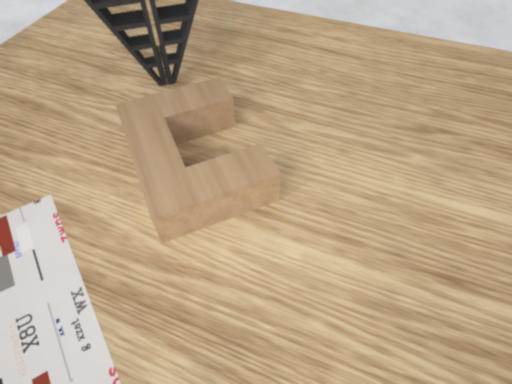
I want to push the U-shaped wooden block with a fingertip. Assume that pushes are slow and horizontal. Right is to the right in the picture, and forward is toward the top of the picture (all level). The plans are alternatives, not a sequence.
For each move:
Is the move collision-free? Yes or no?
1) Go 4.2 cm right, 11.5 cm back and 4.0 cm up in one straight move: No
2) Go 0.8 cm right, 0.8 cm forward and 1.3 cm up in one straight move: Yes
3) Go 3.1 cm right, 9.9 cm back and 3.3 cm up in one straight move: No
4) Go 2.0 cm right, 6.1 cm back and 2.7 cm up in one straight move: No
